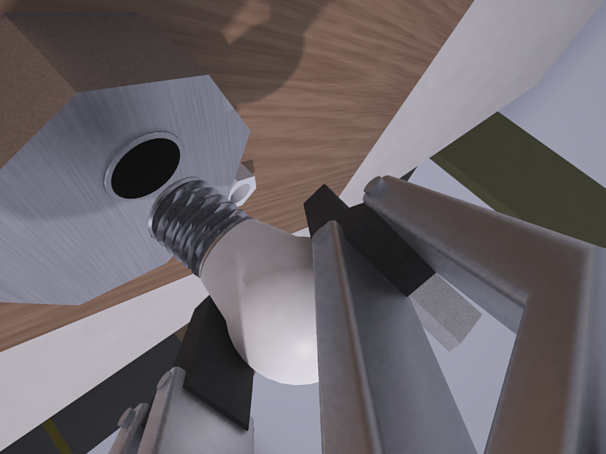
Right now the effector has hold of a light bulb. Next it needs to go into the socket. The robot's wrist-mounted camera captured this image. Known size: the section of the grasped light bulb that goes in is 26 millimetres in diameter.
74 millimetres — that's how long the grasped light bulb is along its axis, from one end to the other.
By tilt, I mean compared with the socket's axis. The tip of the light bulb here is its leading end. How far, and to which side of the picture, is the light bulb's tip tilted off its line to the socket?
6.5° to the left
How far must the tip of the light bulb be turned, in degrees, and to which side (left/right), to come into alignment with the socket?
6.5 degrees, right
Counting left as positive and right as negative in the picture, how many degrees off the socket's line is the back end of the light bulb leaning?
-6.5°
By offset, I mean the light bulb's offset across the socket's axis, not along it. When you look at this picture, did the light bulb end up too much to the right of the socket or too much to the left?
left
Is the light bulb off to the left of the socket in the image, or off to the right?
It's off to the left.
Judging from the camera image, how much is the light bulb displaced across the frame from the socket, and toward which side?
1 mm toward the left
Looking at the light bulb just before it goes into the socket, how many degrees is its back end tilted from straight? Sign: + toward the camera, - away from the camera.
+3.0°
